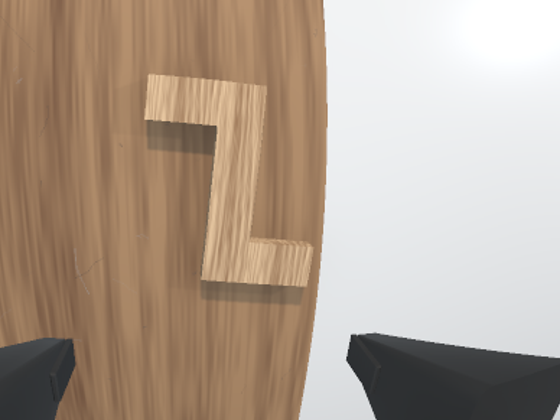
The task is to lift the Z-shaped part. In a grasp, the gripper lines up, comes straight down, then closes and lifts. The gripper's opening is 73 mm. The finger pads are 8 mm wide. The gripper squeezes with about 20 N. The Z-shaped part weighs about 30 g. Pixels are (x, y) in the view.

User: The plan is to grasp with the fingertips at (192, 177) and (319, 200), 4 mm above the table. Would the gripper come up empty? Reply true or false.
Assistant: false
